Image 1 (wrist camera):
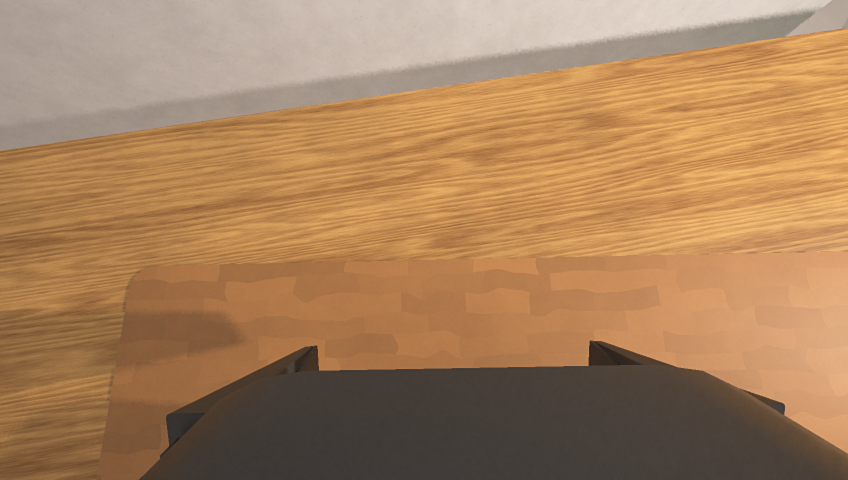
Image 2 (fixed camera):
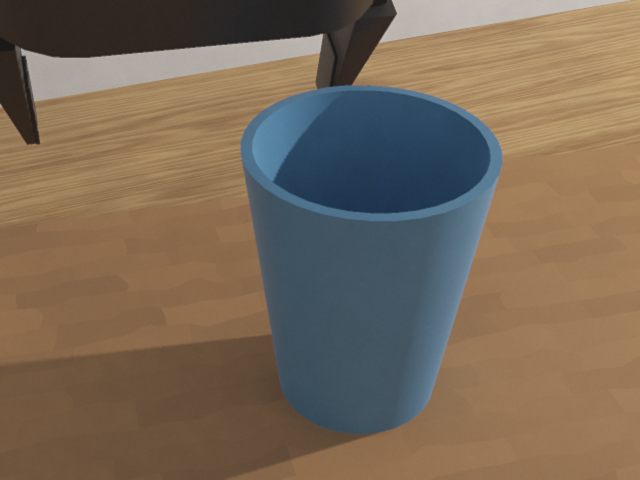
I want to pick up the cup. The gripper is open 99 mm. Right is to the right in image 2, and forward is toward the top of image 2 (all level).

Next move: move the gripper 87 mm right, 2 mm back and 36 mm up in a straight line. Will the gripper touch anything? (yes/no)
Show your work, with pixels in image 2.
Path of the gripper's tip: (183, 112) to (441, 24)
Height above the table: 73 mm to 109 mm
Nothing is in the way.
Answer: no
